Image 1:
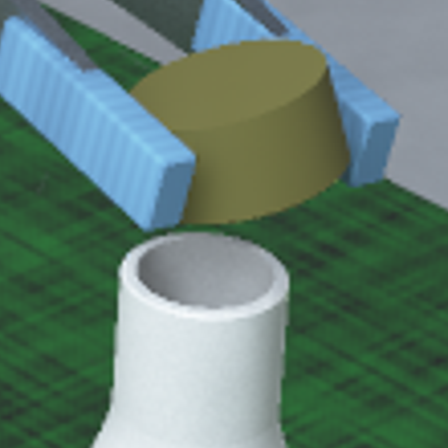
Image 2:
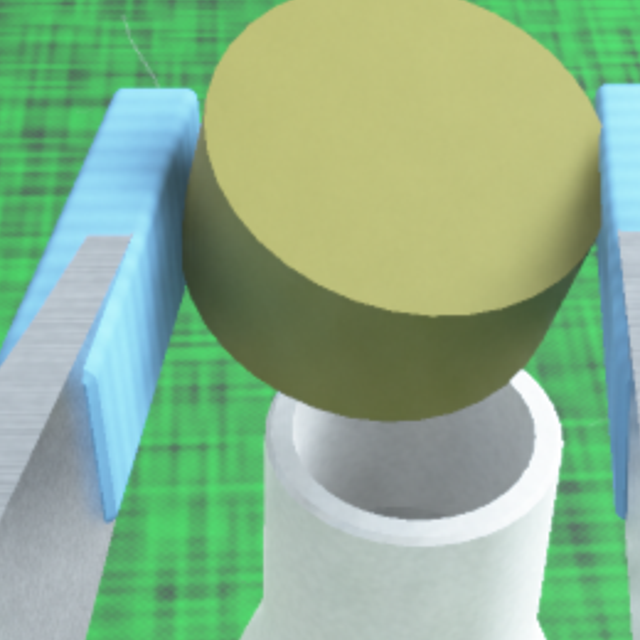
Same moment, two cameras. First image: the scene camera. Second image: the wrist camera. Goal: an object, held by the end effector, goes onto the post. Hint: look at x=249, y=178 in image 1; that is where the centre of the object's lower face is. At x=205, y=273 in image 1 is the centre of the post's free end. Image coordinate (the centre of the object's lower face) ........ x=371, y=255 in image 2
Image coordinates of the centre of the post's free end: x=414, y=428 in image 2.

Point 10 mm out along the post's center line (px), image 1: x=209, y=207
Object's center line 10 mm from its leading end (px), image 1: x=231, y=110
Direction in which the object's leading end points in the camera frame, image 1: [0.25, 0.93, 0.26]
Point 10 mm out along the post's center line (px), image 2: x=422, y=330
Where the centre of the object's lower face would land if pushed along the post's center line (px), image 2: x=363, y=399
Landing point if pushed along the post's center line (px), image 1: x=242, y=273
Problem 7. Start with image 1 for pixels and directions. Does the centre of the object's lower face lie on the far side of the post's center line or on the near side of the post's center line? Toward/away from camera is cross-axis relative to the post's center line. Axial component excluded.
Far side
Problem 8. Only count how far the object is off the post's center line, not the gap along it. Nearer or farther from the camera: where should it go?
nearer
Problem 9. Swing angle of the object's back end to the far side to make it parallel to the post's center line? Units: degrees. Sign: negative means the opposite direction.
-4.5
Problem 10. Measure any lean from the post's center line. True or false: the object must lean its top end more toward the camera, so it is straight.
True
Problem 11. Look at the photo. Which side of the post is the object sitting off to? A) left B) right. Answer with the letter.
B
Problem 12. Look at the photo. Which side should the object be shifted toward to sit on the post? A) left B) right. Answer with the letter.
A
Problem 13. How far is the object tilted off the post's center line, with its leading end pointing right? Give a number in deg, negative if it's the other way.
+17.4
